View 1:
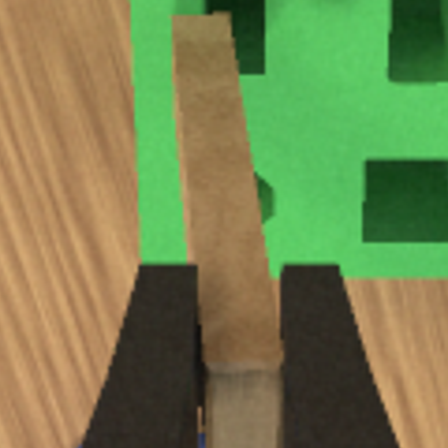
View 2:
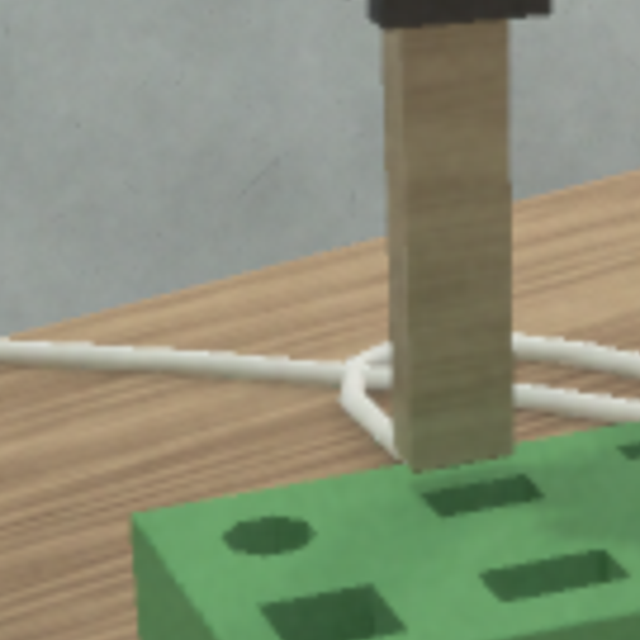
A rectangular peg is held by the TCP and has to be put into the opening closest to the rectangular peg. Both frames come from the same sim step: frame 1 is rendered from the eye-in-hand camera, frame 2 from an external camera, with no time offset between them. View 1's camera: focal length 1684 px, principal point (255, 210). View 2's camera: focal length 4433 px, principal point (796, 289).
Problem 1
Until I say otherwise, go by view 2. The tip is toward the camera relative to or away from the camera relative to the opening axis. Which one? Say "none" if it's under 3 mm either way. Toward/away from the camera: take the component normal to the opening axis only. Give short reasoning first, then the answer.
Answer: View 2: tip at (453, 454), opening at (483, 495)
View 1: tip at (200, 57), opening at (235, 29)
Let g be the gap along the axis, d the offset away from view 2's camera, and s the offset to the right in view 2
s ≈ -3.4 mm
In view 2 it looks 5.3 mm out along the axis: 0.91 g + 0.41 d = 5.3
In view 1 it looks -4.6 mm across the axis (right is positive): -0.95 d + 0.31 s = -4.6
Solving: g = 4.1 mm, d = 3.7 mm
Final answer: away
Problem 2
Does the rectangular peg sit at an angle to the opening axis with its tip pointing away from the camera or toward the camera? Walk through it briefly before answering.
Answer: Tip at (453, 454)
50 mm back along its center line: (445, 81)
If it were straight, that would be at (435, 70)
The difference has a component of 9.8 px toward the camera
At about 2.73 px/mm, that's 9.8 / 2.73 = 3.6 mm
Its back end leans asin(3.6 / 50) = 4° that way, so its tip points away from the camera
Final answer: away
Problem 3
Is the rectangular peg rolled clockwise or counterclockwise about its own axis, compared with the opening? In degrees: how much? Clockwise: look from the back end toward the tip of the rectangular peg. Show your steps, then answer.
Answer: Across its tip, its midline runs from (407, 462) to (499, 446)
Matched to the opening, that would run from (407, 462) to (499, 446)
So it's rolled about 0°
Final answer: 0°
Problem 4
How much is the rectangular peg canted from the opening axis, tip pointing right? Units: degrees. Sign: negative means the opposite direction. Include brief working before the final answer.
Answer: Tip at (453, 454)
50 mm back along its center line: (445, 81)
If it were straight, that would be at (435, 70)
The difference has a component of 10.0 px right
At about 8.44 px/mm, that's 10.0 / 8.44 = 1.2 mm
Its back end leans asin(1.2 / 50) = 1° that way, so its tip points left
Final answer: -1
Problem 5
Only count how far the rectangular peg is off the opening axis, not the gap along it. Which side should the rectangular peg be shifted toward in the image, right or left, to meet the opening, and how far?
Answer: Right, 3.4 mm
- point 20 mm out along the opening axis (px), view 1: (235, 105)
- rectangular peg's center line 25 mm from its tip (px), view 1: (212, 158)
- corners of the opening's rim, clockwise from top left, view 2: (418, 493), (524, 473), (547, 498), (440, 518)
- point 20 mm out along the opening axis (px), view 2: (476, 345)
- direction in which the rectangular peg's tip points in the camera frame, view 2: [-0.02, 0.90, 0.43]
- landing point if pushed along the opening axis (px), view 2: (455, 484)
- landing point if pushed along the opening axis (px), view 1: (200, 42)
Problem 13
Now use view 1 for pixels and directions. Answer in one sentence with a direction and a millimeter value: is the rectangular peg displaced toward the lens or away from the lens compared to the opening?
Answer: It is displaced 2.1 mm away from the lens.
